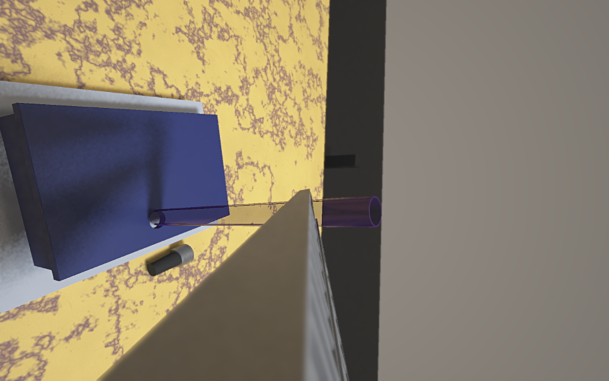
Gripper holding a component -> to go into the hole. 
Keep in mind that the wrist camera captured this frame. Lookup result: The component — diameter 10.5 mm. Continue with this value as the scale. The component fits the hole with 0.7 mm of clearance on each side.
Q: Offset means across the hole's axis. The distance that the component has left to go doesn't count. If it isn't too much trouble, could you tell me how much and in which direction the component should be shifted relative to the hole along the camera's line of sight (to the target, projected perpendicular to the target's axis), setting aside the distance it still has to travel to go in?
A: 3 mm away from the camera
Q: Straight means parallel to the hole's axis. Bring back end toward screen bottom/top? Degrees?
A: Toward screen bottom, 3°
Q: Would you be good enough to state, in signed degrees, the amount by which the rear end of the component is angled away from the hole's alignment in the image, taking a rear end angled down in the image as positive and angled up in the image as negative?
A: -3°
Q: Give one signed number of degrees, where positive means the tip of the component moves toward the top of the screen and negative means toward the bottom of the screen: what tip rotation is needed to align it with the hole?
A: 3
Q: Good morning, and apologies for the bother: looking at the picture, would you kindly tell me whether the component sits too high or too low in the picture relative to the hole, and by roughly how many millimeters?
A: Too high, by 1 mm
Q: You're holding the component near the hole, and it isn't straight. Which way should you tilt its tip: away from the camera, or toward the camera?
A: toward
